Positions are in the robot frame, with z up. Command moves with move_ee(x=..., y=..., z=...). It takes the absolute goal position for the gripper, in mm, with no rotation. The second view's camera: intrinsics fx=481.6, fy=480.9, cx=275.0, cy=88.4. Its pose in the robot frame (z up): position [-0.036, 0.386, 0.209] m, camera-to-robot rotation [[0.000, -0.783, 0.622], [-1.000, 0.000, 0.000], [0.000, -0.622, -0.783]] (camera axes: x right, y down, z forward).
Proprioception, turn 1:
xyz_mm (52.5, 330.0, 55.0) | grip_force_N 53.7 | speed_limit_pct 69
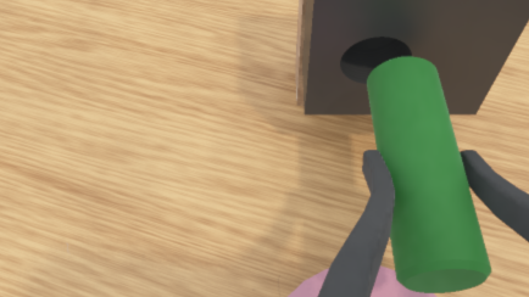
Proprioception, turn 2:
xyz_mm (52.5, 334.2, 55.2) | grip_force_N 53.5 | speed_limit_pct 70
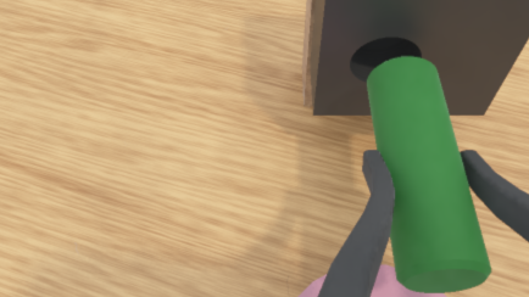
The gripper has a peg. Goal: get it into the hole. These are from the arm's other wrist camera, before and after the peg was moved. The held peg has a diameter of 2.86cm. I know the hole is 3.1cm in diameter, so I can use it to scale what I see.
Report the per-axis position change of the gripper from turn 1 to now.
(0.0, 4.2, 0.2)
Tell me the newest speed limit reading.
70%
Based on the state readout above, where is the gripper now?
(52.5, 334.2, 55.2)
